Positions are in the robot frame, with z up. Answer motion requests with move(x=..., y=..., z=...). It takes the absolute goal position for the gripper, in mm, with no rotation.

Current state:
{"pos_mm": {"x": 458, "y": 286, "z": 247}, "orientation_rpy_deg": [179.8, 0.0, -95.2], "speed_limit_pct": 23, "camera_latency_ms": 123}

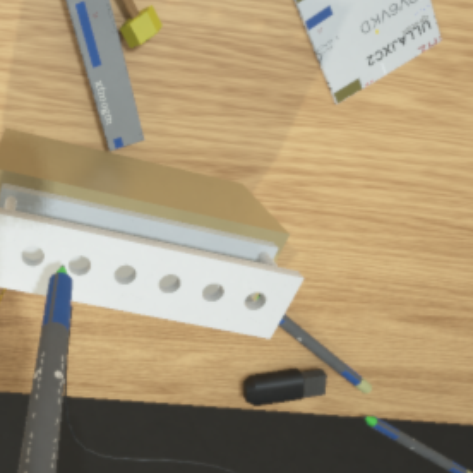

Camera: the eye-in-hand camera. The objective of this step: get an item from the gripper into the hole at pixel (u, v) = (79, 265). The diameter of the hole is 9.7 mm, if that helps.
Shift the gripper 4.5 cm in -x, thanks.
move(x=413, y=286, z=247)
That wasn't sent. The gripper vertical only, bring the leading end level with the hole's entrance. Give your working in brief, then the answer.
Now at {"x": 458, "y": 286, "z": 247}
Move by {"x": 0, "y": 0, "z": -11}
x: 458 + 0 = 458
y: 286 + 0 = 286
z: 247 - 11 = 236
So: move(x=458, y=286, z=236)
